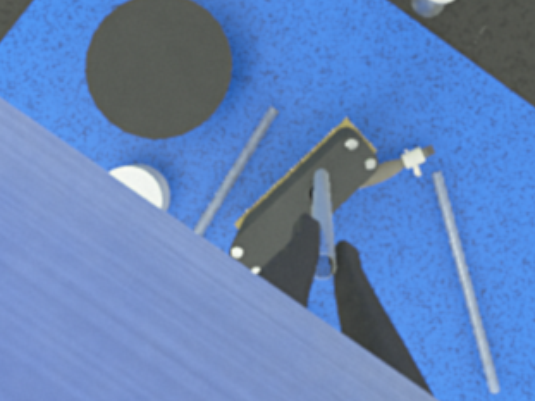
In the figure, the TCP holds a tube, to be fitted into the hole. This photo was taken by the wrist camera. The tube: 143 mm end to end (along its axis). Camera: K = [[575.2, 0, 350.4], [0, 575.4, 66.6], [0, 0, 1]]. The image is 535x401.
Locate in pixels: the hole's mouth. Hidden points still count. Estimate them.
(319, 193)
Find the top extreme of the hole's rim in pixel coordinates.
(319, 183)
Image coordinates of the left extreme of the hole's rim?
(309, 193)
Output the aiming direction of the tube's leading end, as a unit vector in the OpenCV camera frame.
[-0.05, 0.02, 1.00]
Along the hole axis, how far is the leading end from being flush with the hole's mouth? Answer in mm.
Hard to tell when looking along the axis: probably 0 to 24 mm. A look from the side would settle it.
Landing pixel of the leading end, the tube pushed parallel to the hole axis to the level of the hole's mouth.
(321, 174)
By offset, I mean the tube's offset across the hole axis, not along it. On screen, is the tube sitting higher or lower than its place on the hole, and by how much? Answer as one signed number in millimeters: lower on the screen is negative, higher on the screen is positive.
+10 mm
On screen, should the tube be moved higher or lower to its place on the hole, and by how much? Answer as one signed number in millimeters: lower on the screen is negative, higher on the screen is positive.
-10 mm
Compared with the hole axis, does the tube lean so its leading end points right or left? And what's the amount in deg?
1° right
